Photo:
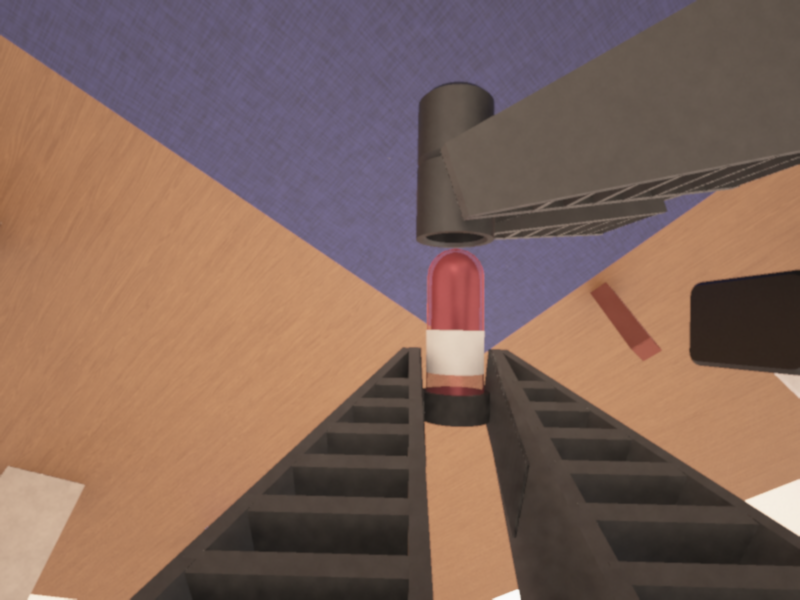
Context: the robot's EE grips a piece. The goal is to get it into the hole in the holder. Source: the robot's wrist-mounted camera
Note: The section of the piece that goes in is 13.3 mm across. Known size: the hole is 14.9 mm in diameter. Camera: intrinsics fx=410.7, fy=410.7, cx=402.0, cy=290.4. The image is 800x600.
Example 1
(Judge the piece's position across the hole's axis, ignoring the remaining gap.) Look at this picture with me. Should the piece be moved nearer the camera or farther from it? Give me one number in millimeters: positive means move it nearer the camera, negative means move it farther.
-6.2 mm
